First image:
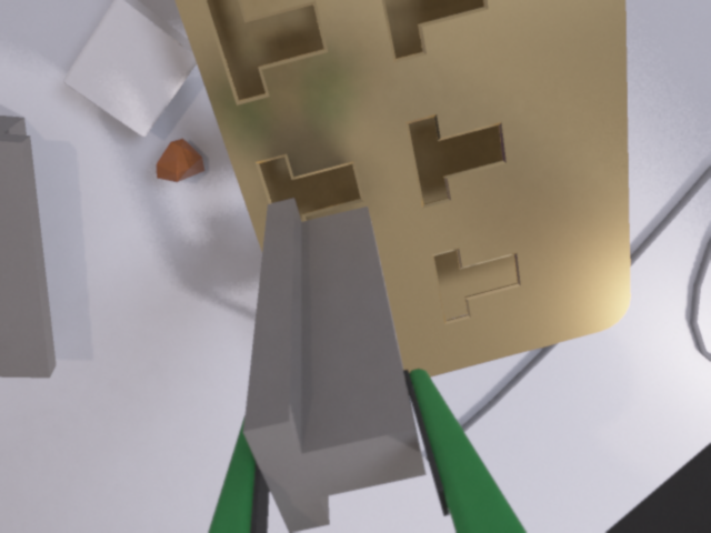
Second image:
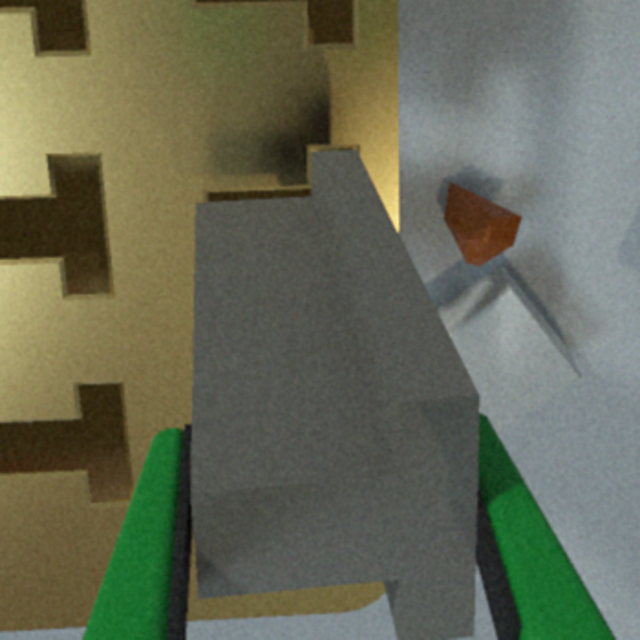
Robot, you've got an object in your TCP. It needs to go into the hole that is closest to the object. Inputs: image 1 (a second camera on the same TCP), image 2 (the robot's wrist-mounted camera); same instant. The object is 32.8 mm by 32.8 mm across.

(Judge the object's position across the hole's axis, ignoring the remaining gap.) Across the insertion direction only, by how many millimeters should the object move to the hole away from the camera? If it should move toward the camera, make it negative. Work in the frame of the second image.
+7 mm

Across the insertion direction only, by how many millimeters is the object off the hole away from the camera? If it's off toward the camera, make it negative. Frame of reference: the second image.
-7 mm

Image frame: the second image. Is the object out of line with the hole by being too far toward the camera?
Yes

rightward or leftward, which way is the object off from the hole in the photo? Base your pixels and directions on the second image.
leftward

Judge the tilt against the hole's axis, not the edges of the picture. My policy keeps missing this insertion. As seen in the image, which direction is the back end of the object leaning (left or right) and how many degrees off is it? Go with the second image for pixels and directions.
Right, 4 degrees

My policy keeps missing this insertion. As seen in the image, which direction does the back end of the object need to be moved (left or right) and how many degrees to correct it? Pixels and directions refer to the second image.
Left, 4 degrees

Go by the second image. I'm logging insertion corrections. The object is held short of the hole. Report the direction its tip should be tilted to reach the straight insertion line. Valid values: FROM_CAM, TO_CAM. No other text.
TO_CAM

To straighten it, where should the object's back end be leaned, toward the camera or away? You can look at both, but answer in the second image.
It should be leaned away from the camera.
